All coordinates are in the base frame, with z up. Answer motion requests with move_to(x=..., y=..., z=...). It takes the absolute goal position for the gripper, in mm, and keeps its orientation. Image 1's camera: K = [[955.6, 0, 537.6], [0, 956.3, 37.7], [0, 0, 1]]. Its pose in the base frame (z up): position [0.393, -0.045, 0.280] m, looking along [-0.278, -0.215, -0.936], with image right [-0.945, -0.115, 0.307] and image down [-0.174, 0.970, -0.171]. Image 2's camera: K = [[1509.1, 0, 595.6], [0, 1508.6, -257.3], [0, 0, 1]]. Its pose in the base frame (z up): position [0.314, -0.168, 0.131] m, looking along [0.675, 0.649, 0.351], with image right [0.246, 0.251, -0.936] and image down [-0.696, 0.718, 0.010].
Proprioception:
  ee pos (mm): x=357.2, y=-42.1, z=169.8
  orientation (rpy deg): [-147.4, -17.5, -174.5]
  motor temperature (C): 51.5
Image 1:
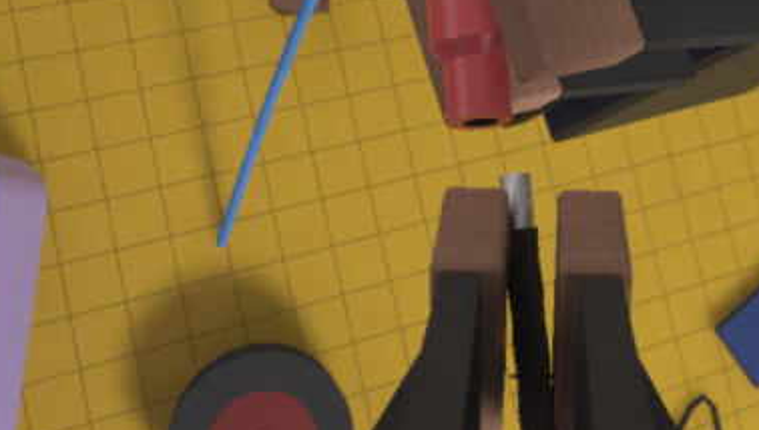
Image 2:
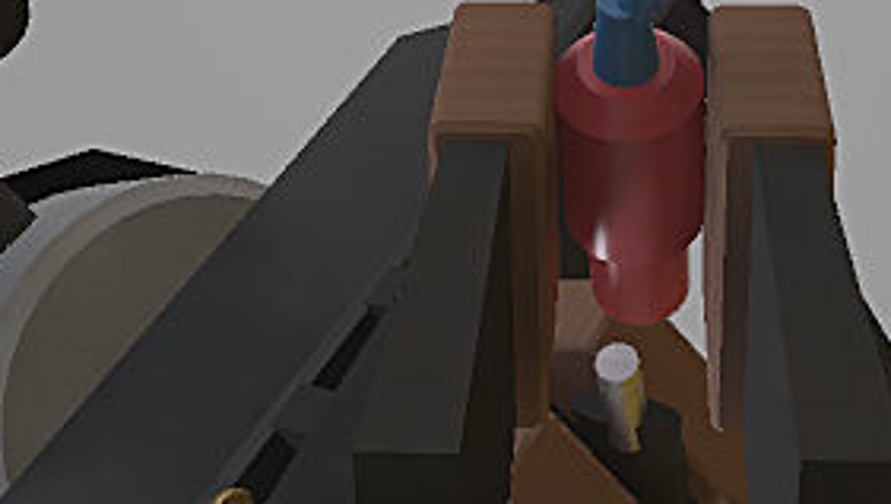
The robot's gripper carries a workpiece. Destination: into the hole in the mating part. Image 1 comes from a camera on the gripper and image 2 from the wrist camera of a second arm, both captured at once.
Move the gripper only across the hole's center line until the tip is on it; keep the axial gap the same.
move_to(x=360.3, y=-41.3, z=168.4)
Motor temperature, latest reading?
51.5 C
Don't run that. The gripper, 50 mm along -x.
move_to(x=307.2, y=-42.1, z=169.8)
